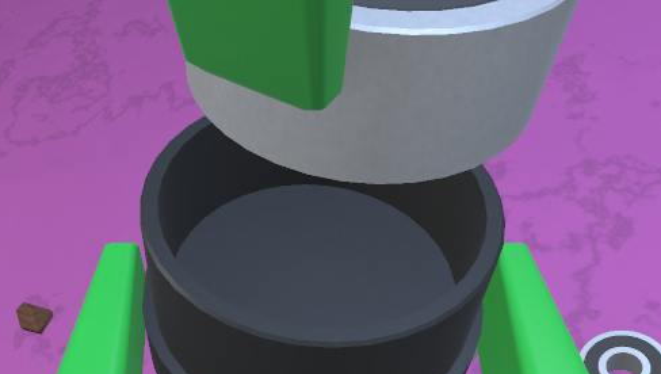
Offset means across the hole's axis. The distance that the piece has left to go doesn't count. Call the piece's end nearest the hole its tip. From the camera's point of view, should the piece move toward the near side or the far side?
Toward the near side.
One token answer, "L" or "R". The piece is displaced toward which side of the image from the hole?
R
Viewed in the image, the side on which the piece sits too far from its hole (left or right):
Right
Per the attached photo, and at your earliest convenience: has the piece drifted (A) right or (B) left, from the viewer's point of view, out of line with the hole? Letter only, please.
A
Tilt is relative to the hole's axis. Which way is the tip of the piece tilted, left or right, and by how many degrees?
Left, 2 degrees
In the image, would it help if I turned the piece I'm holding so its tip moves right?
Yes
